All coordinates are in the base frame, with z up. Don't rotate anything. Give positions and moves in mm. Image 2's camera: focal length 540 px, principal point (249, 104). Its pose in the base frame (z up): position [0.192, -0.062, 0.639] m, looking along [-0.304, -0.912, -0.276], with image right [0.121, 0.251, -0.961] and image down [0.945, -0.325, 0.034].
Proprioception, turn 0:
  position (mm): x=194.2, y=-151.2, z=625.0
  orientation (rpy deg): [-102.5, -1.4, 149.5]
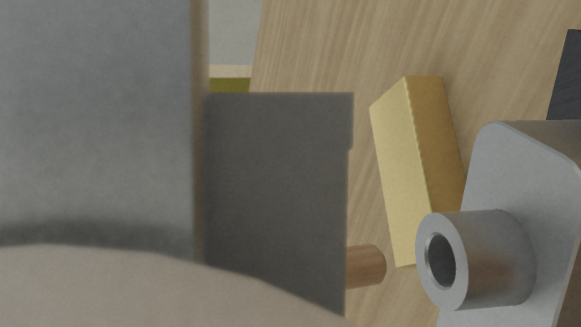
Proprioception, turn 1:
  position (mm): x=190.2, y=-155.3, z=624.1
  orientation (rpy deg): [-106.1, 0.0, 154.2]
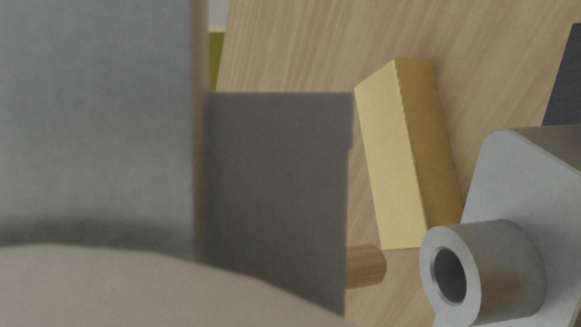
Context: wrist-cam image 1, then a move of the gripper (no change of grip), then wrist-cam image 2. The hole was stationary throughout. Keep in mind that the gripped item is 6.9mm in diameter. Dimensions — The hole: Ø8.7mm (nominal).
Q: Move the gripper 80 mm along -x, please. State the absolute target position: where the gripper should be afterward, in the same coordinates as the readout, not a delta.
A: x=110.2, y=-155.3, z=624.1
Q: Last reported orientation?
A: [-106.1, 0.0, 154.2]
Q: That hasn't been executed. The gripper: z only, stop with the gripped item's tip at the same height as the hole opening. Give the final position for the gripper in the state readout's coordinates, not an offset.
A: x=190.2, y=-155.3, z=615.5
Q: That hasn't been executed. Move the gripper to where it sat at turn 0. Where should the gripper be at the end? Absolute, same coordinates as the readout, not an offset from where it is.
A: x=194.2, y=-151.2, z=625.0
